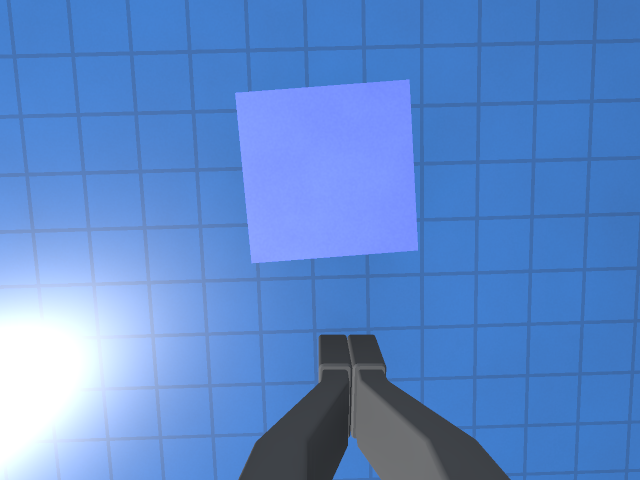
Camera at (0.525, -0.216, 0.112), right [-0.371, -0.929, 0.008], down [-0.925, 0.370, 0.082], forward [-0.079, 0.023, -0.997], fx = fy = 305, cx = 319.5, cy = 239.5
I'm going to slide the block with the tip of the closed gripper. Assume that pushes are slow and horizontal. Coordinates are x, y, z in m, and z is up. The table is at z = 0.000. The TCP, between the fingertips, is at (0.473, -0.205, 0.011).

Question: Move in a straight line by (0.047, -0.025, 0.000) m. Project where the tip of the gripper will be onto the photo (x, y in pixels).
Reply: (364, 211)

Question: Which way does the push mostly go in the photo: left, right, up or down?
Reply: up

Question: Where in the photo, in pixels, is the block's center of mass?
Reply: (327, 178)

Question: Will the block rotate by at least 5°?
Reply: Yes

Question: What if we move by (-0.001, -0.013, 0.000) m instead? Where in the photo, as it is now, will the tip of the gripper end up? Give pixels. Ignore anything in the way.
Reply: (383, 355)
